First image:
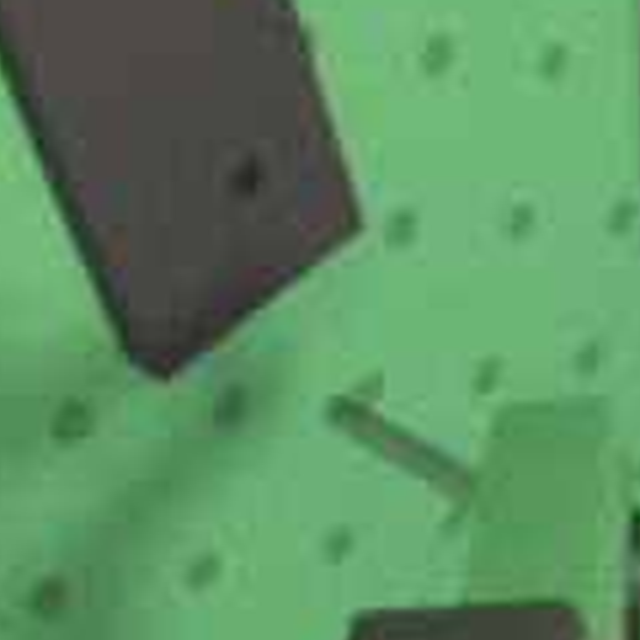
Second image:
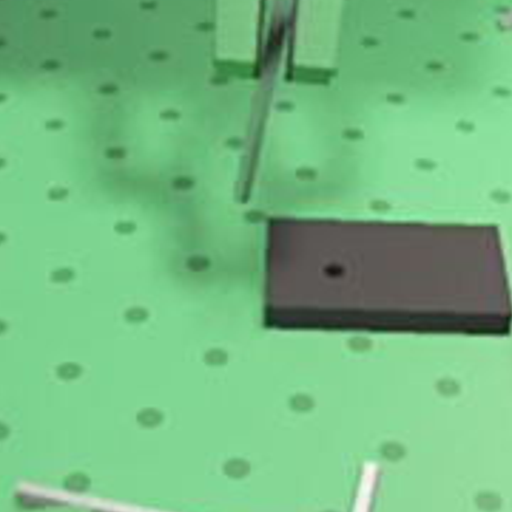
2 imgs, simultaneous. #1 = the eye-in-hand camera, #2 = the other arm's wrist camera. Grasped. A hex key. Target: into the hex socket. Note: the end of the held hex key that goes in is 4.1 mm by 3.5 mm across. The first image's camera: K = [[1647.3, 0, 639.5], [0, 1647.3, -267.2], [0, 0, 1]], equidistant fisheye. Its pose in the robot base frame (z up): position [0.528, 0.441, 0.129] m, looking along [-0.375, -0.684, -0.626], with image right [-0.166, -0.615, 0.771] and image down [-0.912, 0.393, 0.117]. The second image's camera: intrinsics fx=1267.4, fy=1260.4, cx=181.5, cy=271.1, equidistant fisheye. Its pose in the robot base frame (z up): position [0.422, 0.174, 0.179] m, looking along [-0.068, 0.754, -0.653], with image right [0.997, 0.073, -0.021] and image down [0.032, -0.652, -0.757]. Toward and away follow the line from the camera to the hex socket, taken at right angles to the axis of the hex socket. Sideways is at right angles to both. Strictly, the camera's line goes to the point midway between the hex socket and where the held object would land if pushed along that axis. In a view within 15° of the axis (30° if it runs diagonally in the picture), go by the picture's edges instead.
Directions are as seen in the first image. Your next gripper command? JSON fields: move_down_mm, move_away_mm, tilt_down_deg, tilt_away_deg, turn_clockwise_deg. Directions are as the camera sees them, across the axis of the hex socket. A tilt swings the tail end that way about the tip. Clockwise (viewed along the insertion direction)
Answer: {"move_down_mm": -16.0, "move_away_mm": -13.5, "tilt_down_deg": 0, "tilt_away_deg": 11, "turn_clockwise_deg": -2}
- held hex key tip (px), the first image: (337, 410)
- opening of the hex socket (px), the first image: (248, 181)
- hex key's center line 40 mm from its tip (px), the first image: (601, 559)
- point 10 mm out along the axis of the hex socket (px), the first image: (312, 213)
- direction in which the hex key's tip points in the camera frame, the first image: [-0.67, 0.00, 0.74]
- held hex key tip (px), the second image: (240, 199)
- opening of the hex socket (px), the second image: (333, 270)
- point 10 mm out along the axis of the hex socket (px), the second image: (336, 233)
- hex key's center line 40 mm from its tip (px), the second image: (278, 26)
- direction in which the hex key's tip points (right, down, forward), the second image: [-0.16, 0.80, 0.58]
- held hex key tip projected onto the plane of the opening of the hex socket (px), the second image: (240, 246)
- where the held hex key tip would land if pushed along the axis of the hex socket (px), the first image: (257, 362)
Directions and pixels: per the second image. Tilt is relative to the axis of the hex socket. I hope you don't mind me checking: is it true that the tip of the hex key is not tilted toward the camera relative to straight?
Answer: No
